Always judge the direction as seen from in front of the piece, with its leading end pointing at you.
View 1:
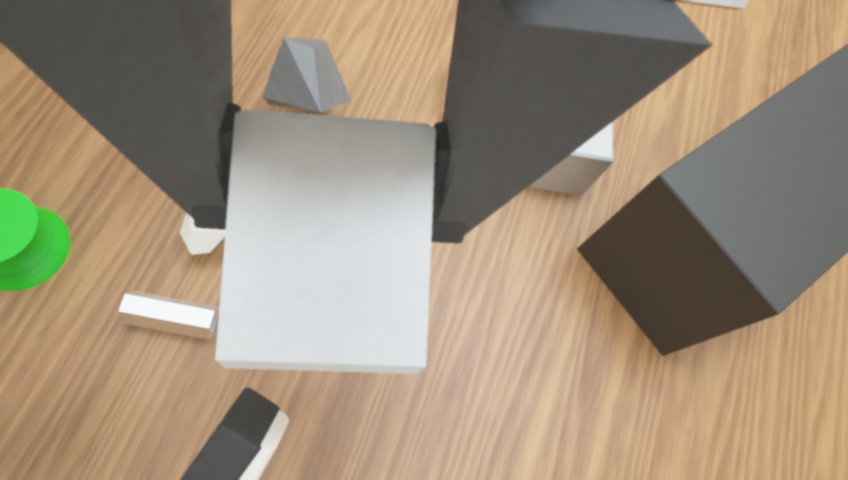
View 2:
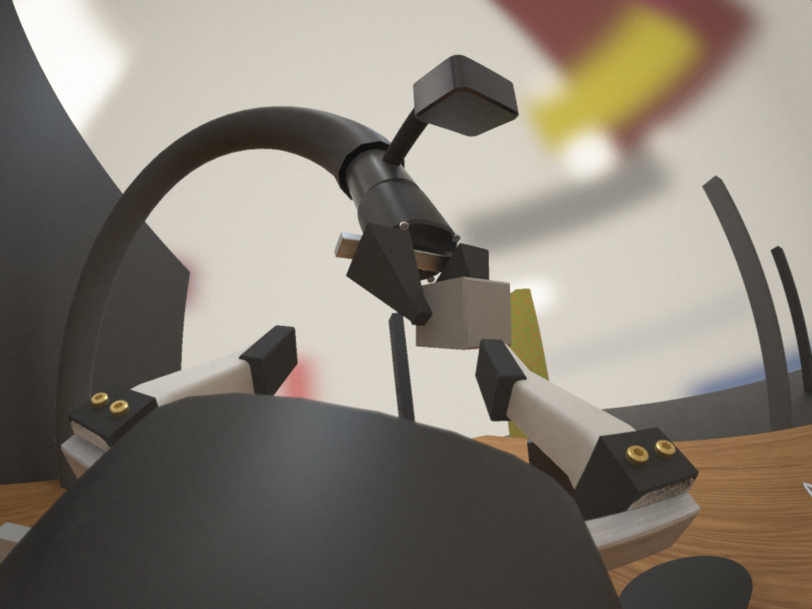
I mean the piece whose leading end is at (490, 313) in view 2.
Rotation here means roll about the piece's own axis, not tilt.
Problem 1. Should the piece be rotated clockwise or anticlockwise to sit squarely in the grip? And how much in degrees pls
2° clockwise
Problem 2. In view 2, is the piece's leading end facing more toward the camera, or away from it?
Toward
